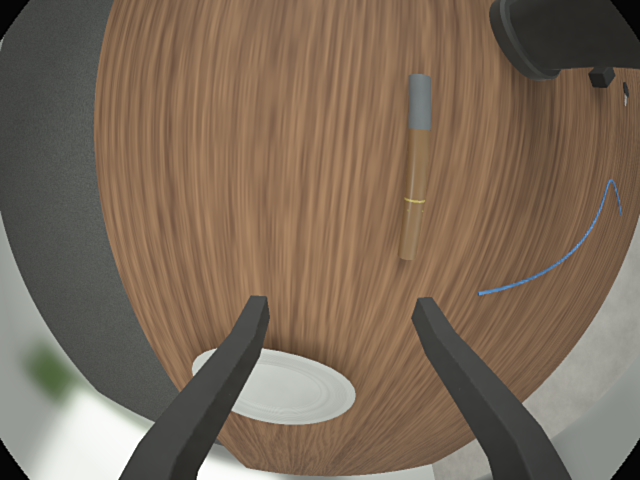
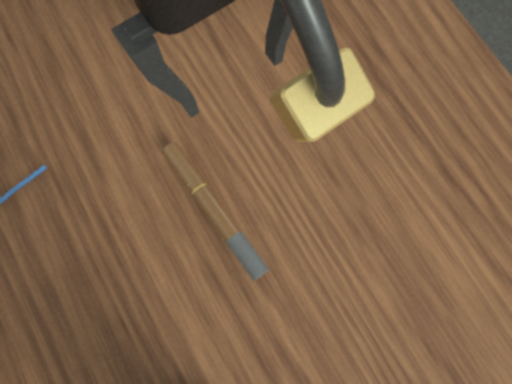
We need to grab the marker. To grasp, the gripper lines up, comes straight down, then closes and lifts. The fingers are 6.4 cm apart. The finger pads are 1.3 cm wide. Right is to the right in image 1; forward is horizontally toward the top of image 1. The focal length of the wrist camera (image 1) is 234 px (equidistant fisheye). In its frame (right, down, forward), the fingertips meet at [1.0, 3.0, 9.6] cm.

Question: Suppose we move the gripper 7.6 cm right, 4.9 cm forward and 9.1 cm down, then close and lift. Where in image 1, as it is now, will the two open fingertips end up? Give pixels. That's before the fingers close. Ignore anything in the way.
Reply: [397, 166] and [469, 175]

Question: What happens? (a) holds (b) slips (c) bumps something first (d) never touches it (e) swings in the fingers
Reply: a
